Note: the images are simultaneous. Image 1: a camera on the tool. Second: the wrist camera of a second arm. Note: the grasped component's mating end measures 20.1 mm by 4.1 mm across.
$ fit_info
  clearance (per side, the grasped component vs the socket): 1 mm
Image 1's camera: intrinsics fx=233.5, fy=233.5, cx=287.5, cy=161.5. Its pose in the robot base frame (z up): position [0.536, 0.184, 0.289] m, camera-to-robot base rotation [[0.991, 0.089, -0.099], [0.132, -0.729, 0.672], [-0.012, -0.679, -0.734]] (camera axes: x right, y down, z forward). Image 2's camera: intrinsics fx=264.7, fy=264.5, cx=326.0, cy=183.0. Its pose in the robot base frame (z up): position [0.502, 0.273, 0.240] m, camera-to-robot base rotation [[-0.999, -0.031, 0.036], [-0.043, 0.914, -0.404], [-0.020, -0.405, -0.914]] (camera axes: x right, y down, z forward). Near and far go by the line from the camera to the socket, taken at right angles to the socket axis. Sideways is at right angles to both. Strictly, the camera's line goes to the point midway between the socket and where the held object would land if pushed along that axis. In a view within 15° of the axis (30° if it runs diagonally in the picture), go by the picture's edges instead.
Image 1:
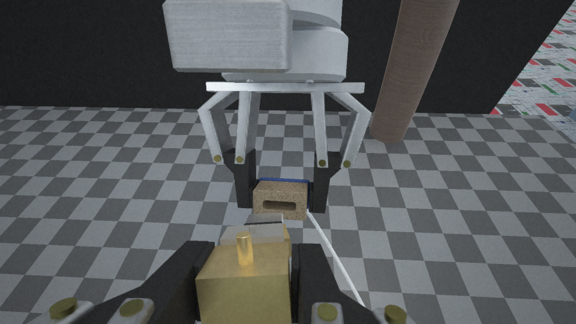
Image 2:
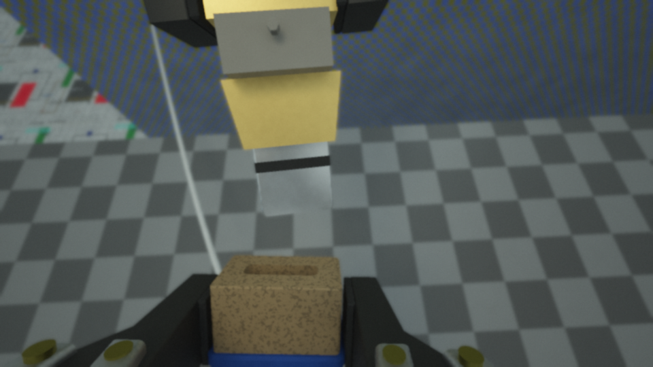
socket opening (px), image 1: [279, 205]
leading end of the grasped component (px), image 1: [265, 216]
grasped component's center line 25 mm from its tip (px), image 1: [260, 237]
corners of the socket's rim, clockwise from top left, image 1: [262, 200], [296, 202], [295, 210], [262, 208]
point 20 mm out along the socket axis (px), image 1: [274, 219]
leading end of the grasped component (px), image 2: [298, 210]
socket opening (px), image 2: [281, 269]
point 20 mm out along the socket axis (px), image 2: [281, 205]
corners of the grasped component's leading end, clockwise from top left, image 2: [265, 212], [331, 204], [332, 209], [264, 216]
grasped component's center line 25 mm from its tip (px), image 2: [287, 121]
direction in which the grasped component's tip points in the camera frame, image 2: [0.09, 0.97, 0.24]
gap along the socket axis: 18.9 mm
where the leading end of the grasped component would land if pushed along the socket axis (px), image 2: [298, 271]
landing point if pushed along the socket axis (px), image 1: [271, 203]
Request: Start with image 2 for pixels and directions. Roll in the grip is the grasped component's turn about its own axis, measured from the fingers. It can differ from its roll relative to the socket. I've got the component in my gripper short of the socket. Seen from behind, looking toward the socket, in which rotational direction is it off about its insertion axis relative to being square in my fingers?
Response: Counter-clockwise
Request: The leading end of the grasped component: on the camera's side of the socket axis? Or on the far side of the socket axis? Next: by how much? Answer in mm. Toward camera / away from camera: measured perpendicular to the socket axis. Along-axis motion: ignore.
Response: 1.8 mm to the camera's side
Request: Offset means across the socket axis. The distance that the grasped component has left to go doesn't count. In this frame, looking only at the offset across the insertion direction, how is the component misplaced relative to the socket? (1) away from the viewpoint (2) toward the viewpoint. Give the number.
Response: 2
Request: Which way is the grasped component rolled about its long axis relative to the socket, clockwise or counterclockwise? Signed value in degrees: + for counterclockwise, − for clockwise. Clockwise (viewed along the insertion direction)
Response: 5
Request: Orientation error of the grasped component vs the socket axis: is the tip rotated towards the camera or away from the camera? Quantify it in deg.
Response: 3° away
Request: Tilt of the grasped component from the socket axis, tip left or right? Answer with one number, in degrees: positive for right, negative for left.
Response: 7
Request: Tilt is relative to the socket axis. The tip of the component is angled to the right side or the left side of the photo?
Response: It is angled to the right side.
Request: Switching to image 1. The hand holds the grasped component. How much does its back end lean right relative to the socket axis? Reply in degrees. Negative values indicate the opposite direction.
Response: 5
